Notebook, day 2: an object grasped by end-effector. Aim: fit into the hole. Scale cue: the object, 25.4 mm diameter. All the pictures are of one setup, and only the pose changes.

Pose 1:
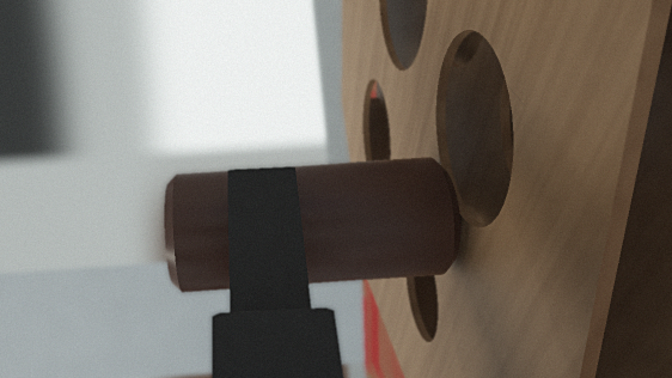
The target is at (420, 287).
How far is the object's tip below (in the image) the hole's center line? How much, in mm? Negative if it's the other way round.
-16.4
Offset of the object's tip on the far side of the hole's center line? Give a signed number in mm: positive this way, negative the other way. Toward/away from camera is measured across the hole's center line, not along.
-28.1

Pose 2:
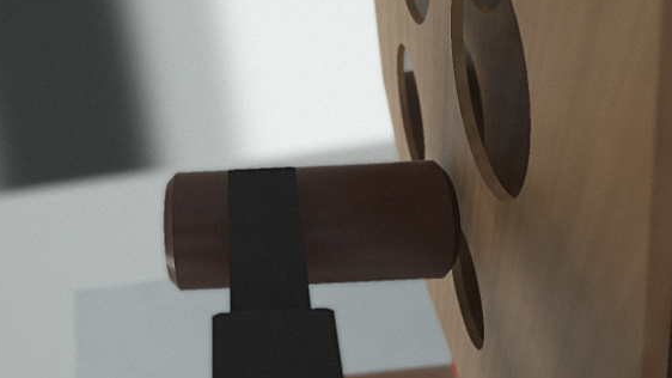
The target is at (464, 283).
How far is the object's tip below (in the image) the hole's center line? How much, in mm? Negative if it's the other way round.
-14.0

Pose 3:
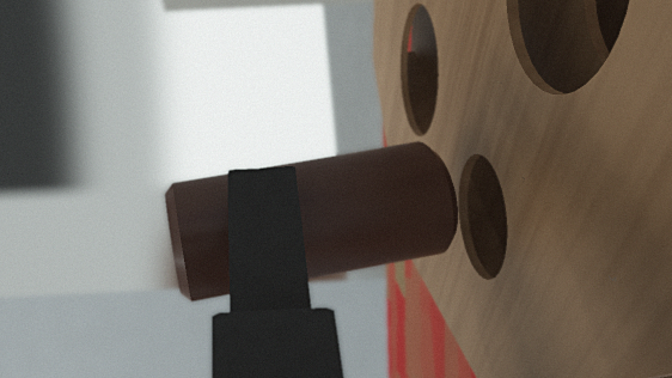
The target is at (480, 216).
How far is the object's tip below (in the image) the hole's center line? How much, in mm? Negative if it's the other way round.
-4.9
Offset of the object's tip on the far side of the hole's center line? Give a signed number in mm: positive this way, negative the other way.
4.0

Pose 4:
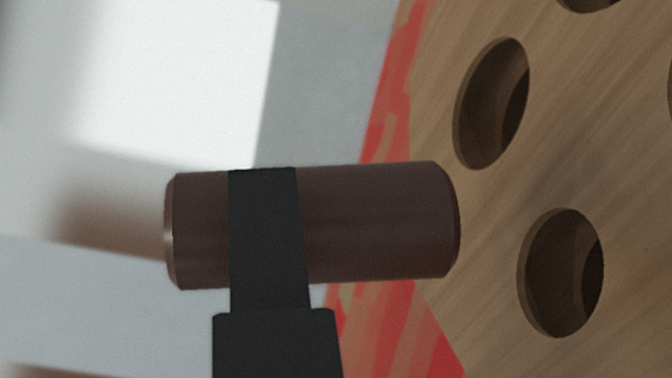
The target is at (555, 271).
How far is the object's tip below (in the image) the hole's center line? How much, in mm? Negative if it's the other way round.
-6.3
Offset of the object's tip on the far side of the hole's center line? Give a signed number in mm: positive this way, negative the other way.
7.8

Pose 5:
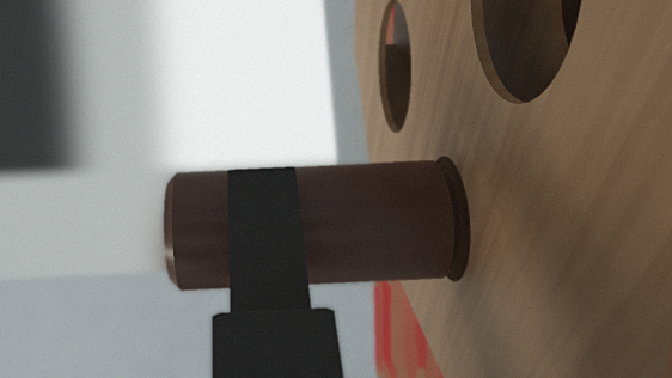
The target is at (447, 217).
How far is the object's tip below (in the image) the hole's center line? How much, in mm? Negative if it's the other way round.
0.0
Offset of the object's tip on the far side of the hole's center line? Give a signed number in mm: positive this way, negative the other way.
0.0

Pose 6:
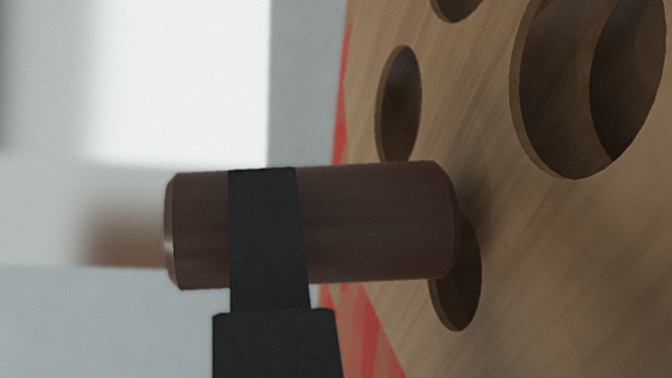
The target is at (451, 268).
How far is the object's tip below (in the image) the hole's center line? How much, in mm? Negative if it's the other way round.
-10.9
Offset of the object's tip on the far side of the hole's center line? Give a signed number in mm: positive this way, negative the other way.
-5.5

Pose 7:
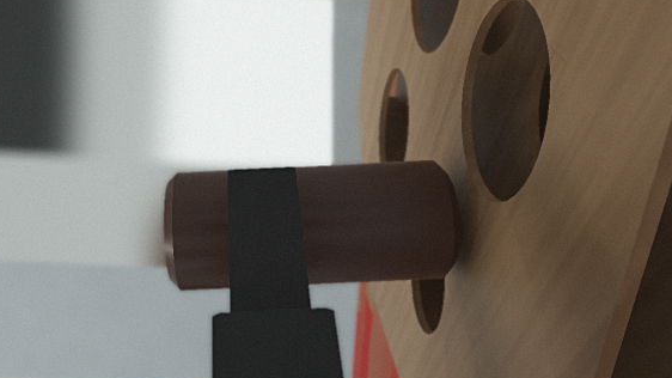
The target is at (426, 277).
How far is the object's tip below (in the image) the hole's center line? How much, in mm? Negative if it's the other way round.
-13.6
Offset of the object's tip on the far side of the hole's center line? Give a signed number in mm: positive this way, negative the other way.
-20.9

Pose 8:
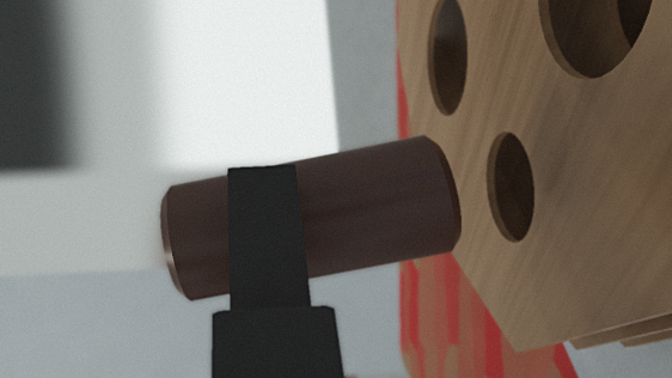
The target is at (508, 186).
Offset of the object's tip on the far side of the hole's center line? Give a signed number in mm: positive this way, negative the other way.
-18.7
